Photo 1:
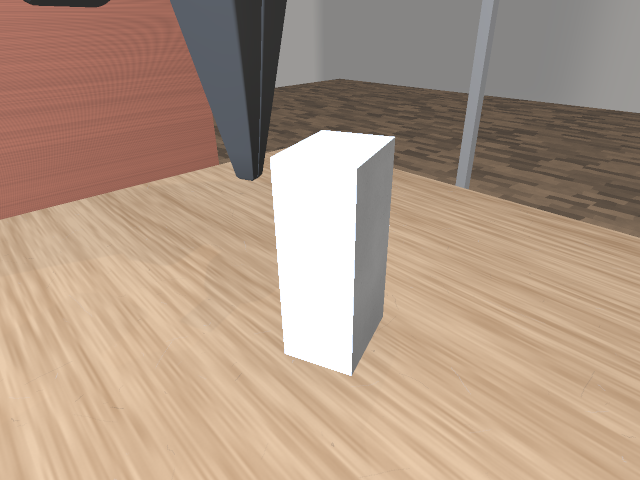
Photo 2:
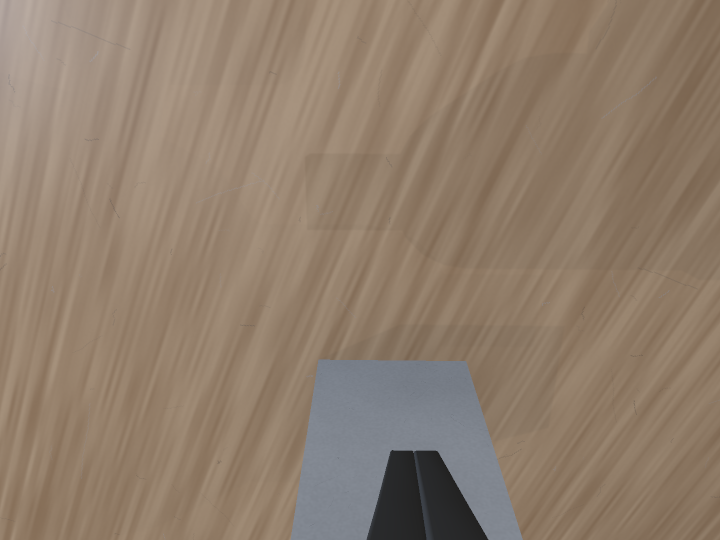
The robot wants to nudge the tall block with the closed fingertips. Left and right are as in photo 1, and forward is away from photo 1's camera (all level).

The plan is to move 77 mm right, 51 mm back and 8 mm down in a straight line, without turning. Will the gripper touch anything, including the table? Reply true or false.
true
